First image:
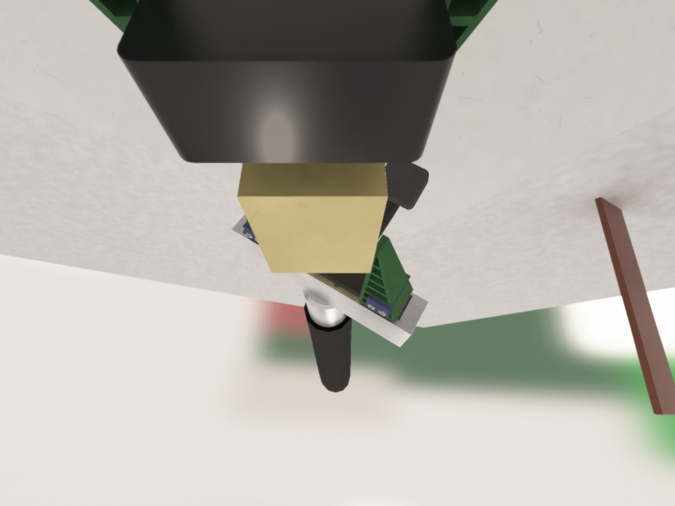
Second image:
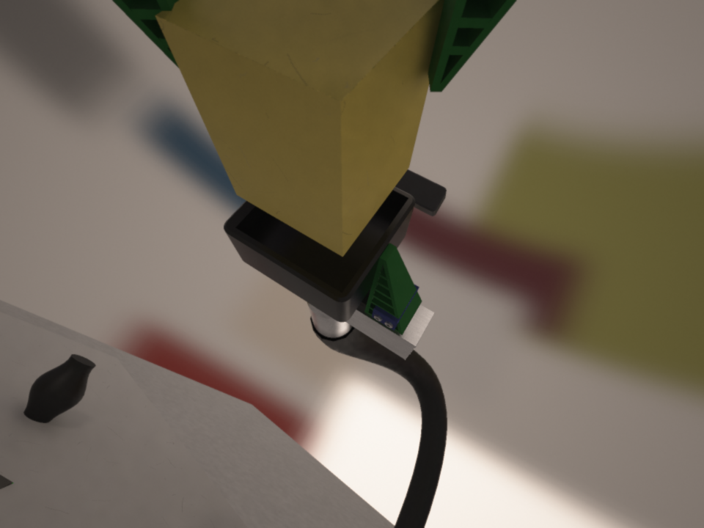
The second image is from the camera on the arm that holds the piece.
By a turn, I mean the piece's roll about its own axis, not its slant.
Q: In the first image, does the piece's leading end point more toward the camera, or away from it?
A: Toward

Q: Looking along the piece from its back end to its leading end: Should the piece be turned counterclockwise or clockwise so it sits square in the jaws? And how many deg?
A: Counterclockwise, 32°

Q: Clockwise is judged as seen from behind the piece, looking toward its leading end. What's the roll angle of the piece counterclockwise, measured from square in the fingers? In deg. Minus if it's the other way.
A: -32
